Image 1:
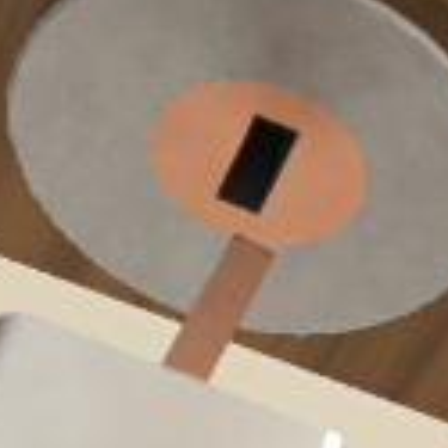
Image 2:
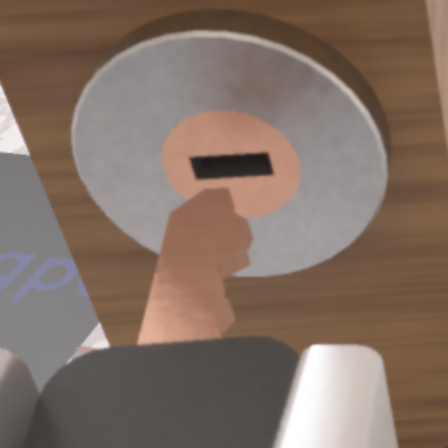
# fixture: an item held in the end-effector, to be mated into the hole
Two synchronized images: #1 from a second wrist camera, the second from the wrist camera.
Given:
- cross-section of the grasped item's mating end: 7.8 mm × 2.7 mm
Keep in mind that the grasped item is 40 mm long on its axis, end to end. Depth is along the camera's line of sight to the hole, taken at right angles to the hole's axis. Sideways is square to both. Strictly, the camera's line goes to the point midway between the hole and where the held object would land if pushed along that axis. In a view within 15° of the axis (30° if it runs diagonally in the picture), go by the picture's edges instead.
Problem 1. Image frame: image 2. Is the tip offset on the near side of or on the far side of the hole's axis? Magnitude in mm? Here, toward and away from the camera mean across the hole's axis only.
near side, 1.5 mm
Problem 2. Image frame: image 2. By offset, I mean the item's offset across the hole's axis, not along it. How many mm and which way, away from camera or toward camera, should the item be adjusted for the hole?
1.5 mm away from the camera.
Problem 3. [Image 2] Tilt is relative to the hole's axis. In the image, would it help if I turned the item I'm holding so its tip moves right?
Yes
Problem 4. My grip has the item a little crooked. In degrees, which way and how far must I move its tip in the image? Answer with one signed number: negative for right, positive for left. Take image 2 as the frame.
-5°
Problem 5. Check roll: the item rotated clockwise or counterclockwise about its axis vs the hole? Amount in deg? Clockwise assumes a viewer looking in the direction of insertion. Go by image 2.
clockwise, 2 deg
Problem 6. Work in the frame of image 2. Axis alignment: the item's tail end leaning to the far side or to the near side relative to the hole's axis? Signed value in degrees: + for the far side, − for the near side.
5
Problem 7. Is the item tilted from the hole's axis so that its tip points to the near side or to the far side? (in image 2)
near side
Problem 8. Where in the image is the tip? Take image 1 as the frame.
x=248, y=253
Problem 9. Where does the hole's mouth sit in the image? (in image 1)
x=257, y=165
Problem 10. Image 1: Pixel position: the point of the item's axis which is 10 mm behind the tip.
x=186, y=367
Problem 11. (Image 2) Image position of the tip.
x=219, y=197
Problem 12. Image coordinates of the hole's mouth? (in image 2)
x=232, y=165
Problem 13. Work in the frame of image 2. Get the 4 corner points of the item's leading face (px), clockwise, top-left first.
x=204, y=188, x=228, y=187, x=234, y=206, x=210, y=208
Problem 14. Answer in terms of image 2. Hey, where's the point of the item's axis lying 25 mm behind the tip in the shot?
x=175, y=412
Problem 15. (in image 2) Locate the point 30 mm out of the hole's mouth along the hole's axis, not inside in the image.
x=157, y=382
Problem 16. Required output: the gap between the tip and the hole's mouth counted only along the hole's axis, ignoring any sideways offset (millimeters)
7.1 mm
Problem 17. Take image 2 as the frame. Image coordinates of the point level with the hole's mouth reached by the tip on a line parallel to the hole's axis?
x=234, y=155
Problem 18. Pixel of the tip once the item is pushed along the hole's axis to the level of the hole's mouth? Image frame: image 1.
x=274, y=178
